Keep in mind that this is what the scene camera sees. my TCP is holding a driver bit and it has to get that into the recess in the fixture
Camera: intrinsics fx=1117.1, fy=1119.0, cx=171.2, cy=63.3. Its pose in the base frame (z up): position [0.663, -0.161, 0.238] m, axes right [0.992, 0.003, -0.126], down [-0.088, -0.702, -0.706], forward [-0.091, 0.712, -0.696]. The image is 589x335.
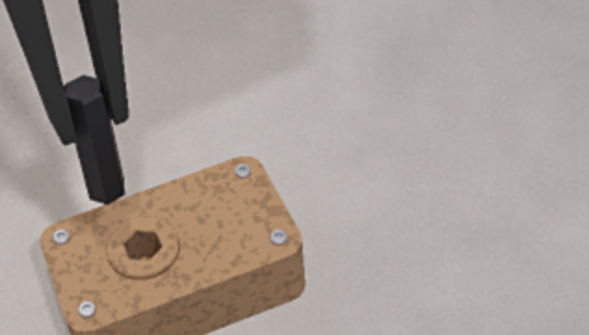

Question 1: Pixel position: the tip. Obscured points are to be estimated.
(107, 191)

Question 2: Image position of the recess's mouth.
(142, 244)

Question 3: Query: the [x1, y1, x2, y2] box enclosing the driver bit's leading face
[92, 178, 122, 204]

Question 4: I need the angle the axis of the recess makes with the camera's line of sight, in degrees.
37°

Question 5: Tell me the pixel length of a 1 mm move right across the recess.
4.2

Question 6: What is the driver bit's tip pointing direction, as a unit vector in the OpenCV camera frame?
[0.12, 0.73, 0.67]

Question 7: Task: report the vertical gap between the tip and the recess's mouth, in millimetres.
23 mm

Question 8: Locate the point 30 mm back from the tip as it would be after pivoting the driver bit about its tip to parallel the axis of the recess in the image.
(83, 100)

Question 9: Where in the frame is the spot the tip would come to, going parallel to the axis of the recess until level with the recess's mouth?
(123, 251)

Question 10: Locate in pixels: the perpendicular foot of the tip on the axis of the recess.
(127, 183)

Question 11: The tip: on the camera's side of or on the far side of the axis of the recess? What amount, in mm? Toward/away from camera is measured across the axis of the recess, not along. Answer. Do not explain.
camera's side, 1 mm

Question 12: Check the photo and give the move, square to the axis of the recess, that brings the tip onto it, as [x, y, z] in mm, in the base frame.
[4.6, 1.7, 0.0]

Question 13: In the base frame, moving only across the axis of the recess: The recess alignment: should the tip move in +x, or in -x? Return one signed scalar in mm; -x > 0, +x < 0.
-5

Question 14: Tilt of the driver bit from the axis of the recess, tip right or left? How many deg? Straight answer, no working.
left, 1°

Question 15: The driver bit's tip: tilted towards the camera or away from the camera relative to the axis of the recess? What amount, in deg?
towards, 2°

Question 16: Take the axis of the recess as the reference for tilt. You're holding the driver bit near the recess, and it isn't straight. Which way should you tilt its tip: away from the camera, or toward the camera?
away

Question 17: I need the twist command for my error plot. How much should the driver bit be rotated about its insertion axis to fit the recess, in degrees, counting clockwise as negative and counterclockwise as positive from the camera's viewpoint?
16°

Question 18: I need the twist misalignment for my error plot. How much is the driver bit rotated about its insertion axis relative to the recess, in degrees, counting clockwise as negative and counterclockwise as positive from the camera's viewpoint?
-16°
